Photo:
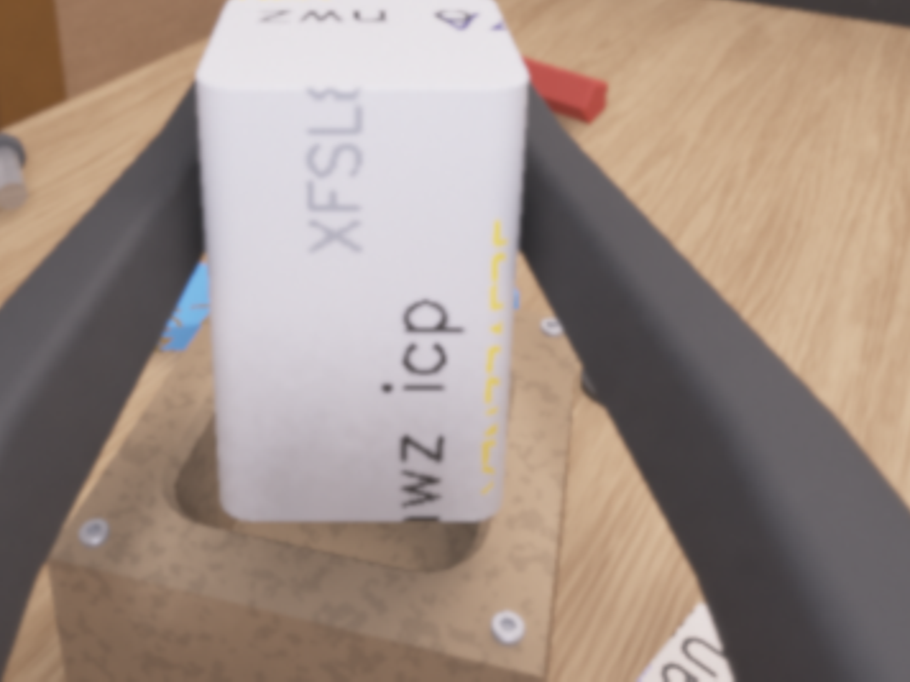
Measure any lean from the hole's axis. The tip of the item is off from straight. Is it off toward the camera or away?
toward
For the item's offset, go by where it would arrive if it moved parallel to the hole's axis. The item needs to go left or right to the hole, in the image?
Left
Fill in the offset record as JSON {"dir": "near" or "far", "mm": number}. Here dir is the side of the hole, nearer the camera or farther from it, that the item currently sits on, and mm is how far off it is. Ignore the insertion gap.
{"dir": "near", "mm": 8}
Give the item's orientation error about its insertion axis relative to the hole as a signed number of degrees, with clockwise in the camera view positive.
-15°
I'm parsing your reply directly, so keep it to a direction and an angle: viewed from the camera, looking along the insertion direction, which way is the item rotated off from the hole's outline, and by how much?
counterclockwise 15°
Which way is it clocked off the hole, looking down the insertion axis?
Counterclockwise
